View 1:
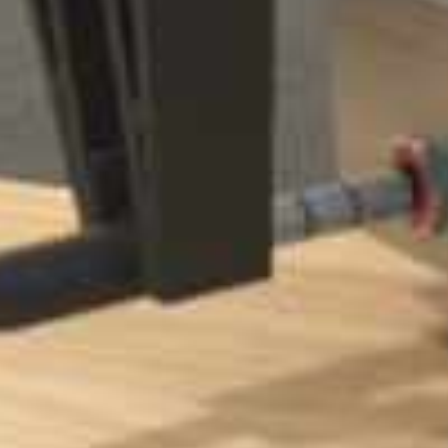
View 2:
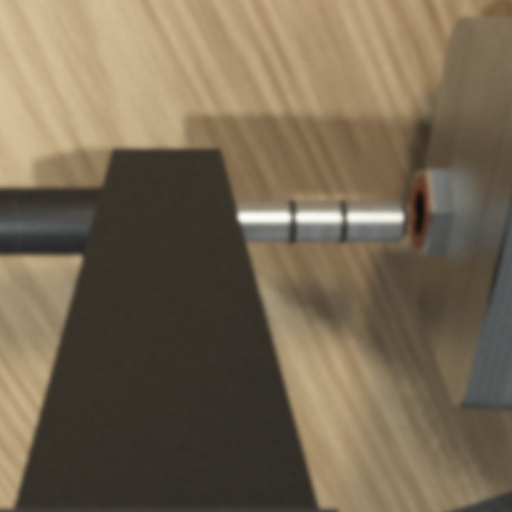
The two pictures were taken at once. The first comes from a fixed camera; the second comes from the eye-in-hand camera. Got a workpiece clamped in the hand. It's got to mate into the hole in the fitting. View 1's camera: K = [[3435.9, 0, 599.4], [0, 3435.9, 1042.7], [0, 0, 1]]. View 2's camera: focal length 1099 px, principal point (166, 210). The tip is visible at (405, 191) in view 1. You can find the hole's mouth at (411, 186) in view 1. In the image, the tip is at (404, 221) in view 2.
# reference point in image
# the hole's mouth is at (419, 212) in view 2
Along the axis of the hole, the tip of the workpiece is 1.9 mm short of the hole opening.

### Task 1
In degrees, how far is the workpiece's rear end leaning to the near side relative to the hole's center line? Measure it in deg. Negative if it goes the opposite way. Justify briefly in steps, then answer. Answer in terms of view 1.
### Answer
Tip at (405, 191)
50 mm back along its center line: (80, 273)
If it were straight, that would be at (71, 268)
The difference has a component of 6.4 px to the near side
At about 2.77 px/mm, that's 6.4 / 2.77 = 2.3 mm
Its rear end leans asin(2.3 / 50) = 3° that way, so its tip points to the far side
Final answer: 3
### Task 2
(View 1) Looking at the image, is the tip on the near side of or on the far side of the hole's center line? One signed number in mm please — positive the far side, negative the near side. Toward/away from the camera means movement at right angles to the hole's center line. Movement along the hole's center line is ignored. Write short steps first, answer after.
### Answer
View 1: tip at (405, 191), hole at (411, 186)
View 2: tip at (404, 221), hole at (419, 212)
Let g be the gap along the axis, d the offset away from view 1's camera, and s the offset downward in view 1
s ≈ 0.5 mm
In view 1 it looks 1.0 mm out along the axis: 0.89 g + 0.45 d = 1.0
In view 2 it looks 1.5 mm across the axis (down is positive): -0.98 d - 0.19 s = 1.5
Solving: g = 1.9 mm, d = -1.6 mm
Final answer: -1.6
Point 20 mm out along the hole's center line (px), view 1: (282, 215)
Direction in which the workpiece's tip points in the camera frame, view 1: [0.82, -0.33, 0.47]
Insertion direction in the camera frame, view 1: [0.85, -0.31, 0.43]
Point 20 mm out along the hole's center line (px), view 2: (285, 206)
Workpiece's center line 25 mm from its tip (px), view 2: (237, 221)
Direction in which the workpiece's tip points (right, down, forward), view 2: [1.00, 0.00, 0.00]
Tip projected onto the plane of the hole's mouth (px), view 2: (417, 222)
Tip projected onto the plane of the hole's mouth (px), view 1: (417, 189)
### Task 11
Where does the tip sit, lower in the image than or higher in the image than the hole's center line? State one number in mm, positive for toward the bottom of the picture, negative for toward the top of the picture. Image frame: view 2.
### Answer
1.5
